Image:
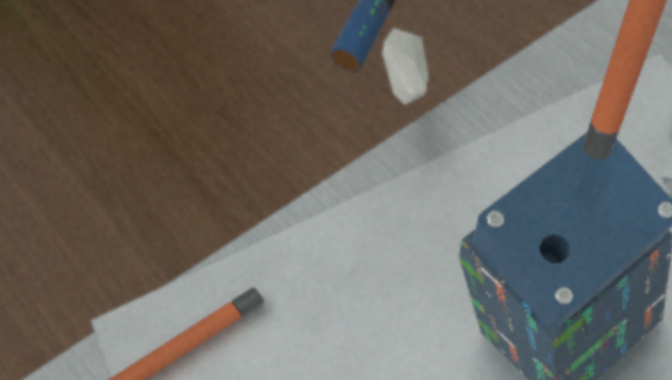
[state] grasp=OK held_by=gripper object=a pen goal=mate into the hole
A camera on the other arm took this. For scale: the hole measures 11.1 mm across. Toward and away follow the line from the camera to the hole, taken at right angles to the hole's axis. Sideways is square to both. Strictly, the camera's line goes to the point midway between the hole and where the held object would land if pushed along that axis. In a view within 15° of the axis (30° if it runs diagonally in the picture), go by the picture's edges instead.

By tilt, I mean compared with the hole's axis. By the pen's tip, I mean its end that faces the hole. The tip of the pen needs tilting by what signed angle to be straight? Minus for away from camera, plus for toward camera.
-16.0°

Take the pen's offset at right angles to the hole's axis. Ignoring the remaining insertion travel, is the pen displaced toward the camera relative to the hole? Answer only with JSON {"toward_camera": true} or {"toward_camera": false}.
{"toward_camera": false}
